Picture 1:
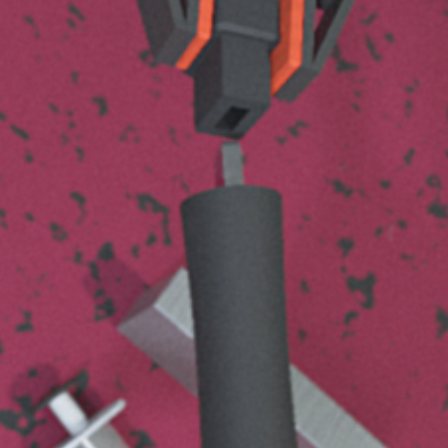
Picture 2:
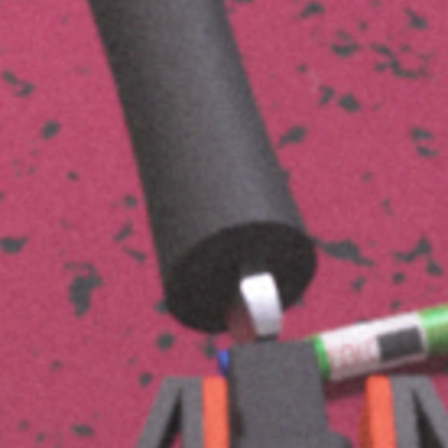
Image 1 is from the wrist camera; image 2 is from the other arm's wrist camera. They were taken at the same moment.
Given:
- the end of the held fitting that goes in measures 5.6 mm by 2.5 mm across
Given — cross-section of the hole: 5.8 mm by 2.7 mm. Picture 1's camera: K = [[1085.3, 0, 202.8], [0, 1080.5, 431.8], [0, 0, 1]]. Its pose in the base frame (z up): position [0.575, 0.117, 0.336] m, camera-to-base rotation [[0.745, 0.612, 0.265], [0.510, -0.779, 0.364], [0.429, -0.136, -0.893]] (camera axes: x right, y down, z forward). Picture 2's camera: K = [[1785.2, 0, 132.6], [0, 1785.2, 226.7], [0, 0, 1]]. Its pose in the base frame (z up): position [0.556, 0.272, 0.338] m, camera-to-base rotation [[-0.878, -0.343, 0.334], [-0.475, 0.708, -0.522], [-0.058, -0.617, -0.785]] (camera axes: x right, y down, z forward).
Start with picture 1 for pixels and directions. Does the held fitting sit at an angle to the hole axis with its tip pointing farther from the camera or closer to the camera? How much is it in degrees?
closer, 9°
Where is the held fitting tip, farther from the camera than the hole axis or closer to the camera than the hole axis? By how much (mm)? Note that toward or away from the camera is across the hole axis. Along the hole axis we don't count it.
farther, 1.5 mm
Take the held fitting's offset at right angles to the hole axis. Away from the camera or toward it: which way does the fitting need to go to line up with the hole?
toward
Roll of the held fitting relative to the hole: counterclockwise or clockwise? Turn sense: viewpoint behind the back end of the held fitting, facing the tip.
counterclockwise
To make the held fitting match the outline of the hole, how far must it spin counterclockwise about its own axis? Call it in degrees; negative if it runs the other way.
-12
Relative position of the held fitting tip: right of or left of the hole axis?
left
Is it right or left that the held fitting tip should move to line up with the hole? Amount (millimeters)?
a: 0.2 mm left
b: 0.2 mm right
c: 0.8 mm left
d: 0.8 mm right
d
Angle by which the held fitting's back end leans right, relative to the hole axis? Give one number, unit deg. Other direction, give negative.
3
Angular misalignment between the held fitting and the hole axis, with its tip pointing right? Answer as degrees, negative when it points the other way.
-3
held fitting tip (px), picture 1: (226, 146)
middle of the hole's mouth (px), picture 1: (231, 118)
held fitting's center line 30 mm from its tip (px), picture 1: (243, 374)
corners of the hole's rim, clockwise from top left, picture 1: (231, 105), (251, 109), (232, 131), (213, 127)
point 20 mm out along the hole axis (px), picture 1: (235, 263)
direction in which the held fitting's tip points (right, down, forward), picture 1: [-0.07, -0.99, 0.08]
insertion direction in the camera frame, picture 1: [-0.02, -0.97, 0.23]
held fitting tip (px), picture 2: (262, 349)
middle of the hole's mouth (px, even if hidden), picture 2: (267, 372)
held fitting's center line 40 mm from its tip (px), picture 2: (162, 21)
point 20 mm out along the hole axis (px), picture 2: (237, 170)
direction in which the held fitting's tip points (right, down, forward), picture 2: [0.19, 0.74, -0.64]
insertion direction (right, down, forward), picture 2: [0.09, 0.83, -0.56]
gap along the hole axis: 3.1 mm
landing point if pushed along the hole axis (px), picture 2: (267, 383)
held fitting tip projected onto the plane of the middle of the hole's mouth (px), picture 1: (226, 124)
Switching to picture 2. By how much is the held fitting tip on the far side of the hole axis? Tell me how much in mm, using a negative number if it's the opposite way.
1.7
